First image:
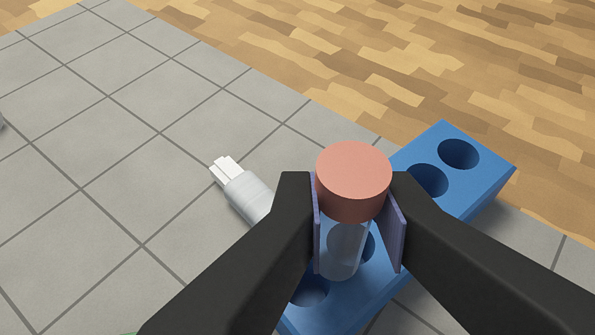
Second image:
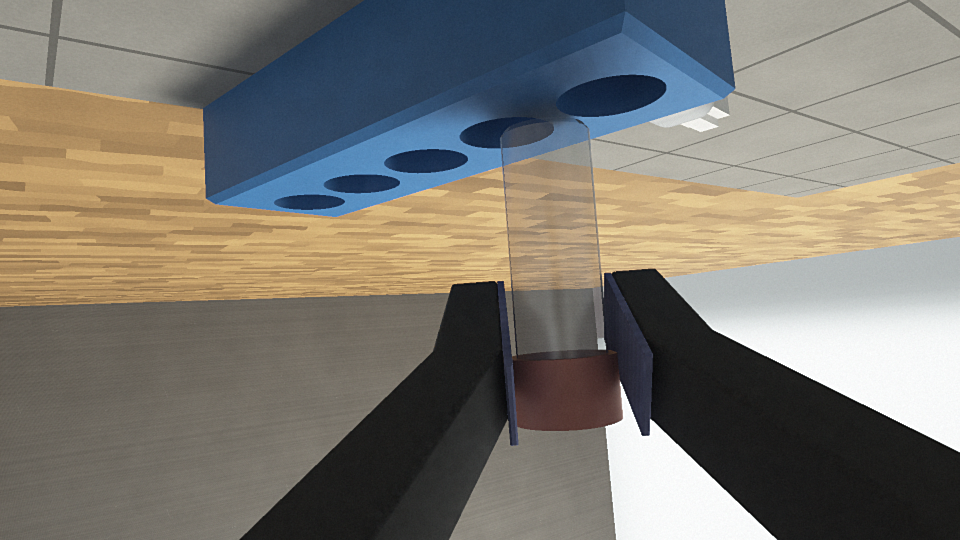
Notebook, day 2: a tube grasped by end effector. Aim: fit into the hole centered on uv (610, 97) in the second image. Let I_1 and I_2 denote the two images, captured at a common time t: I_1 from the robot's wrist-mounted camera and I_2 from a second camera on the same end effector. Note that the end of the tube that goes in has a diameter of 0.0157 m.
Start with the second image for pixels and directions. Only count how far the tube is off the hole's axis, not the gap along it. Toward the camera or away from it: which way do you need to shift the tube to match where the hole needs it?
Toward

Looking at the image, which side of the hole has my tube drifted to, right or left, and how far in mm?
Left, 11.6 mm

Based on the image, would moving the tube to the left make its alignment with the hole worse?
Yes

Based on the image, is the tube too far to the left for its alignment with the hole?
Yes

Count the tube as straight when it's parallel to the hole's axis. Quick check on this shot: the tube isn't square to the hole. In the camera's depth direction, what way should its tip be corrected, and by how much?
Away from the camera, 1.9°
